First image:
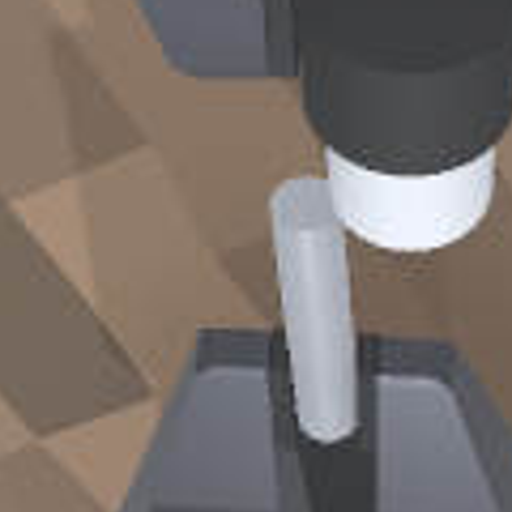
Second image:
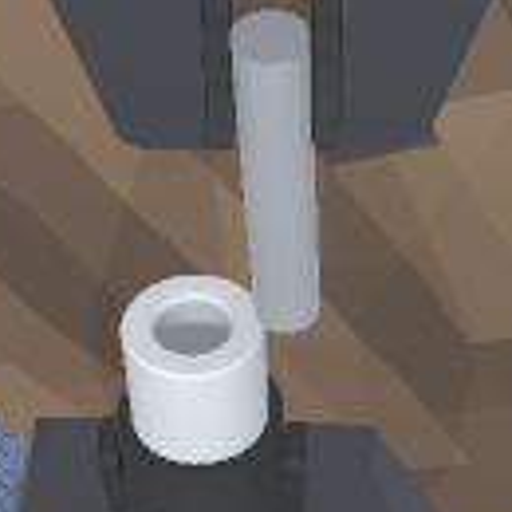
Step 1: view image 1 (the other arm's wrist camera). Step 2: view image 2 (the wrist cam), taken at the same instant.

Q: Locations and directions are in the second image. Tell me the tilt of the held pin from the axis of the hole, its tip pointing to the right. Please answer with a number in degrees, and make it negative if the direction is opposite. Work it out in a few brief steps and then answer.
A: Tip at [287, 307]
30 mm back along its center line: [270, 54]
If it were straight, that would be at [281, 31]
The difference has a component of 12.5 px to the left
At about 13.22 px/mm, that's 12.5 / 13.22 = 0.9 mm
Its tail end leans asin(0.9 / 30) = 2° that way, so its tip points to the right
Answer: +2
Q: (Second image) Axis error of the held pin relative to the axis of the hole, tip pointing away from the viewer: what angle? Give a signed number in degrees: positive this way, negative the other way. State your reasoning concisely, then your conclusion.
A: Tip at [287, 307]
30 mm back along its center line: [270, 54]
If it were straight, that would be at [281, 31]
The difference has a component of 21.3 px toward the viewer
At about 8.14 px/mm, that's 21.3 / 8.14 = 2.6 mm
Its tail end leans asin(2.6 / 30) = 5° that way, so its tip points away from the viewer
Answer: +5
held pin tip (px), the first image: [305, 203]
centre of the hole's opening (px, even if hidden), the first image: [410, 185]
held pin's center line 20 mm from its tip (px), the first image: [321, 344]
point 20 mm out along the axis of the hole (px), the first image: [410, 314]
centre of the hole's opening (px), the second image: [192, 323]
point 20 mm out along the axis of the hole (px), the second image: [178, 154]
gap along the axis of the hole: 2.4 mm
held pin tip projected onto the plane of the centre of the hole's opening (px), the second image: [287, 325]
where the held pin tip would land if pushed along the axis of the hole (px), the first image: [303, 186]
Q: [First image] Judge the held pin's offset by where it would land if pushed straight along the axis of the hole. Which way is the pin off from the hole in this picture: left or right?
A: left
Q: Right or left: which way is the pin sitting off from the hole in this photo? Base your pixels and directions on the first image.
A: left
